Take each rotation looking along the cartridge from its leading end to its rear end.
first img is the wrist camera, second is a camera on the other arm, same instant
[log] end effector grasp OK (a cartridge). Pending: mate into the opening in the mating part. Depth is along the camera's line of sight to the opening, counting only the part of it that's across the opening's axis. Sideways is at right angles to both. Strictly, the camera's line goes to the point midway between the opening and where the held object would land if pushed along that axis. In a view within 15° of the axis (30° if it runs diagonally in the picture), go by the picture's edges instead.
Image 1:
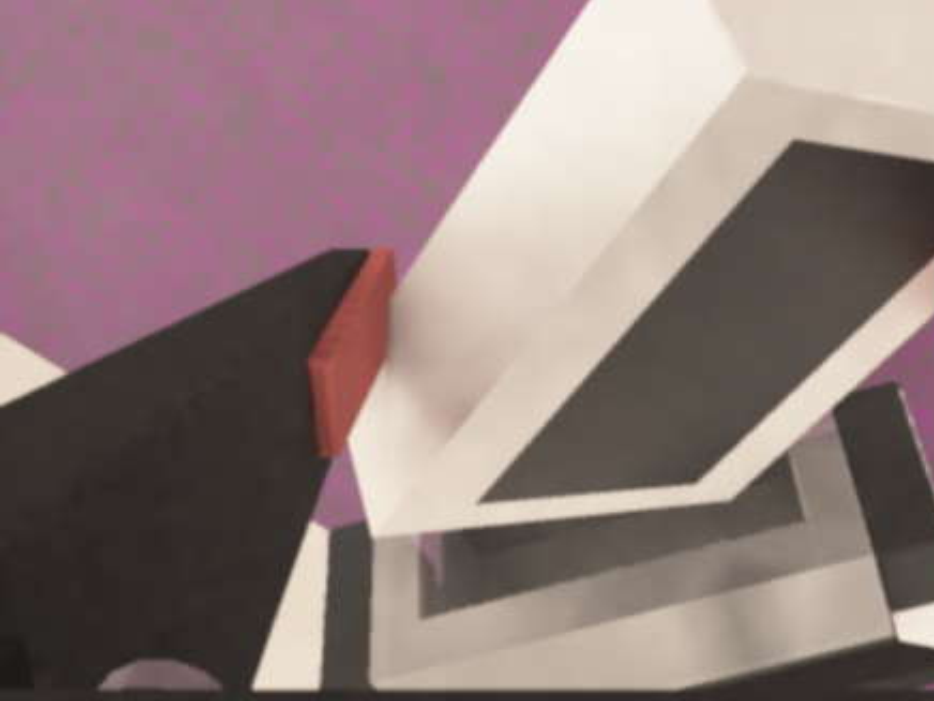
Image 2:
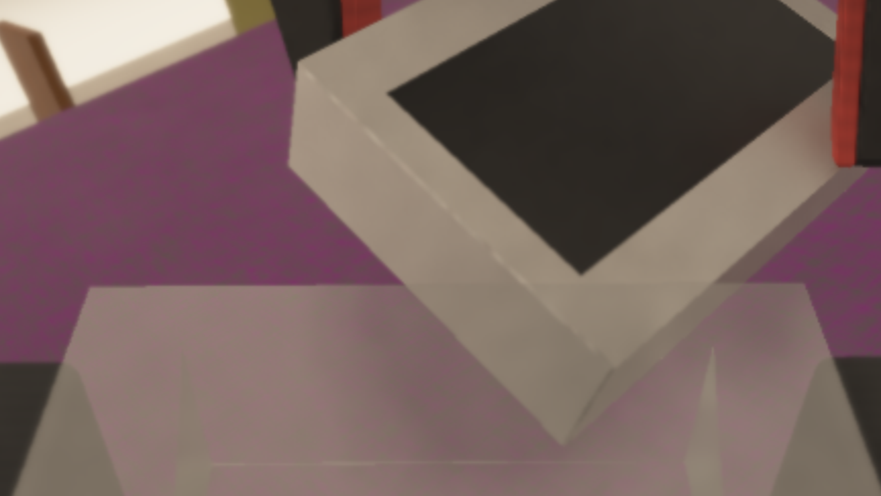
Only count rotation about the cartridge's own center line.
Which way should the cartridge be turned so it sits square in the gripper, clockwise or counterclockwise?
counterclockwise

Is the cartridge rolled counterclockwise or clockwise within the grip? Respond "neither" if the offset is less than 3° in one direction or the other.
clockwise
